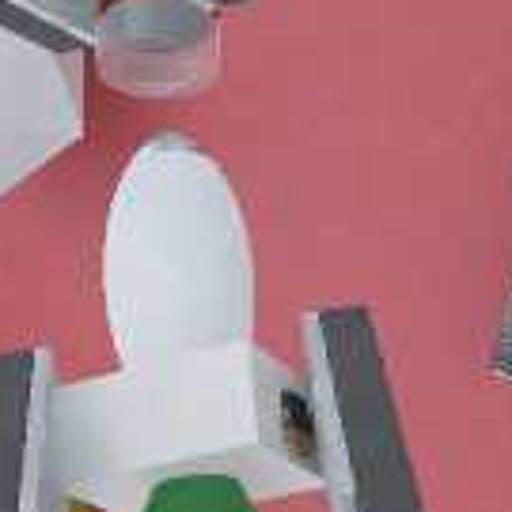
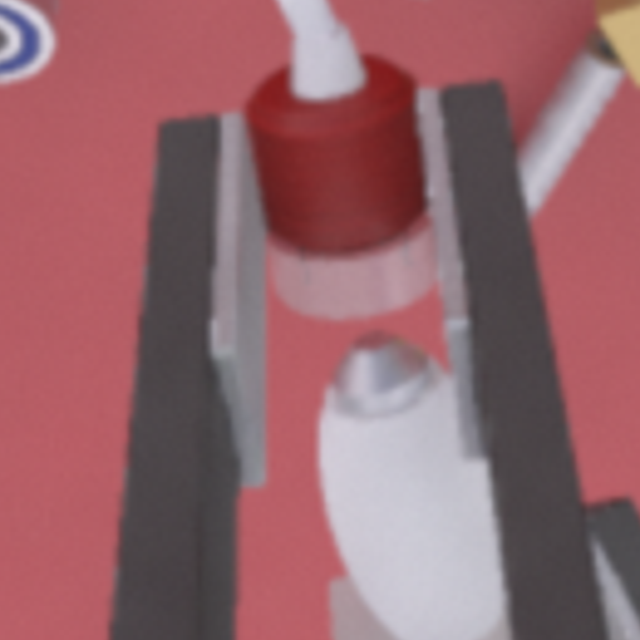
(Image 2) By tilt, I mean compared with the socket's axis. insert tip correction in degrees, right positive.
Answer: 6

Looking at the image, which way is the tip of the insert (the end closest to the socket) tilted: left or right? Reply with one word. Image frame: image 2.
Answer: left

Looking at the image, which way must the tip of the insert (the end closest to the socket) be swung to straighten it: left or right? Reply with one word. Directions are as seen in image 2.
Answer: right

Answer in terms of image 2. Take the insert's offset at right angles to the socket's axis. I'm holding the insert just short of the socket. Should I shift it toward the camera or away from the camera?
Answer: I should shift it toward the camera.

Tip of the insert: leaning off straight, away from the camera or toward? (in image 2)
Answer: Away

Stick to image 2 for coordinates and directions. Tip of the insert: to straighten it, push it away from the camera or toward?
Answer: Toward
